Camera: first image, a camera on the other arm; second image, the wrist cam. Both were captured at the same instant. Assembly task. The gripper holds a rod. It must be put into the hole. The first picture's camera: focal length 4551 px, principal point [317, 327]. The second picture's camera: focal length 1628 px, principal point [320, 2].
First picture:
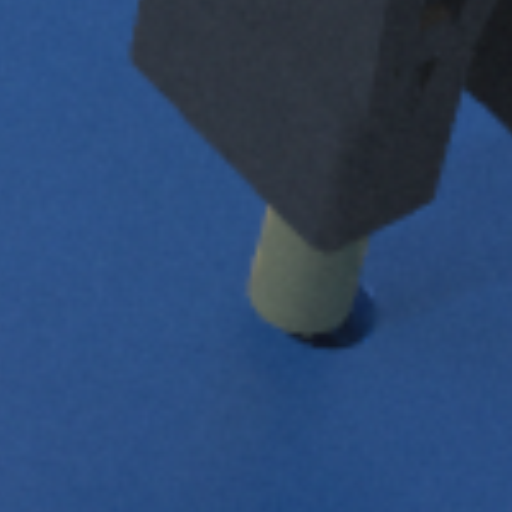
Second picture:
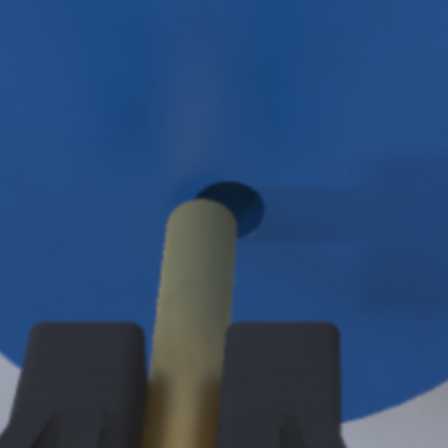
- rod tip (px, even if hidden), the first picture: [299, 298]
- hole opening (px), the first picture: [323, 305]
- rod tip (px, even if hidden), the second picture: [202, 224]
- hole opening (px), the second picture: [228, 212]
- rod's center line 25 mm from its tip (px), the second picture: [183, 430]
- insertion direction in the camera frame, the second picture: [-0.04, -0.49, 0.87]
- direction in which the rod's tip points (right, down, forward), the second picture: [-0.01, -0.49, 0.87]
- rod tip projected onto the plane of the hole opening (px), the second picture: [202, 212]
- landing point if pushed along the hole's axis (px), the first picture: [293, 319]
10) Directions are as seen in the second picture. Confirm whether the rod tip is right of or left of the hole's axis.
left
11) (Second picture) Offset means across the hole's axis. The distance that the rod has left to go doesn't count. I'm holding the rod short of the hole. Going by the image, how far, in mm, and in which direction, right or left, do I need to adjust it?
2.3 mm, right
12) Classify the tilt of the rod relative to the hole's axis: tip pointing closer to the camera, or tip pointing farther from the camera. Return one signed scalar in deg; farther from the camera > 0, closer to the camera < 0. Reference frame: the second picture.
0
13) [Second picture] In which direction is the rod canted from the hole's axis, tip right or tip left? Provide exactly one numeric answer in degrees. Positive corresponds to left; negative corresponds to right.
-2
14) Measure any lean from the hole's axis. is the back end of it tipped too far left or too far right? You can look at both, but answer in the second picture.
left
